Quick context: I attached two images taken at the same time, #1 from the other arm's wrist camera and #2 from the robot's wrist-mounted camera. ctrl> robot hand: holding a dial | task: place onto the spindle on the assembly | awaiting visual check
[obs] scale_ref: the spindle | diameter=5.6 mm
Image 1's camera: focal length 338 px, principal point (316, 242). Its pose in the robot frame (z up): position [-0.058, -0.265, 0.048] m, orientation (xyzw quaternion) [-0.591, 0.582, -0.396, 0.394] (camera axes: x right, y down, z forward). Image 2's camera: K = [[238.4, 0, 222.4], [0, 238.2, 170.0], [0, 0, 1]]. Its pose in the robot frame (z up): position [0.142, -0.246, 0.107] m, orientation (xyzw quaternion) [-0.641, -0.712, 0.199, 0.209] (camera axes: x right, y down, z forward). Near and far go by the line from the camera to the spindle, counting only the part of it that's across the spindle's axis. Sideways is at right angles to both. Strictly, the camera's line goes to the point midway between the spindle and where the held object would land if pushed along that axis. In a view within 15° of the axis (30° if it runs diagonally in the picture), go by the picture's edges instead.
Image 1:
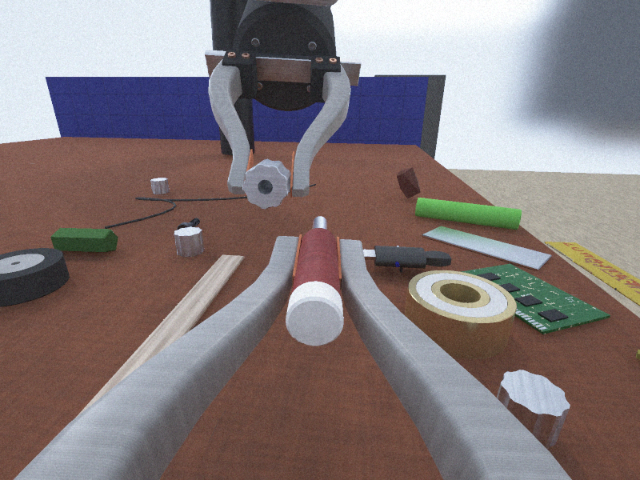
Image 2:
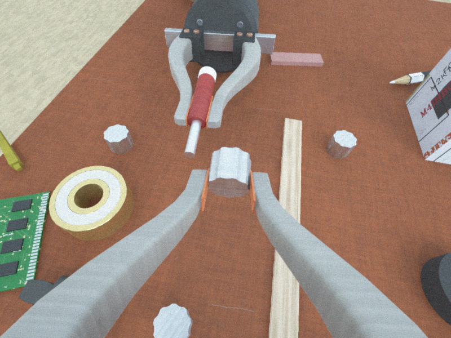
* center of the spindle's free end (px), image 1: (320, 223)
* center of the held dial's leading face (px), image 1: (265, 187)
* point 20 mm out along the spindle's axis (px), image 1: (320, 210)
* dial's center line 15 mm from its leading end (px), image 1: (270, 180)
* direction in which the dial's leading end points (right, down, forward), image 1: [-0.03, 0.35, -0.94]
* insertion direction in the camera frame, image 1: [-0.03, 0.35, -0.94]
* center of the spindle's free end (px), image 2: (189, 154)
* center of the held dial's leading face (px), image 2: (231, 158)
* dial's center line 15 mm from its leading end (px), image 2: (228, 186)
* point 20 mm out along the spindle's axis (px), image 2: (181, 188)
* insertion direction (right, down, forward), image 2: [0.11, -0.84, 0.52]
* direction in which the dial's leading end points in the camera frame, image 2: [0.11, -0.84, 0.52]
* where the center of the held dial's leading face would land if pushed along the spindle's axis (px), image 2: (232, 145)
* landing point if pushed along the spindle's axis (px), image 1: (261, 191)
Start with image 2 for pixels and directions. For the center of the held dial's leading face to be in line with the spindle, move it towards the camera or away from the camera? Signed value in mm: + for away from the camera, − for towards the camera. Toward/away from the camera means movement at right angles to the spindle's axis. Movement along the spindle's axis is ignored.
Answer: 14.6
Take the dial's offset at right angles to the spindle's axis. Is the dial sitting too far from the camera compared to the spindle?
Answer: No
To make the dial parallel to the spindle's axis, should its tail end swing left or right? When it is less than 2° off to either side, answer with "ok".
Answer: ok
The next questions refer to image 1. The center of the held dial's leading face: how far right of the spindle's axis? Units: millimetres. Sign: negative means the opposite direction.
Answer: -25.1
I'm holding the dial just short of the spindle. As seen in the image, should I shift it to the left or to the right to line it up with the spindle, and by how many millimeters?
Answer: To the right, 25.1 mm
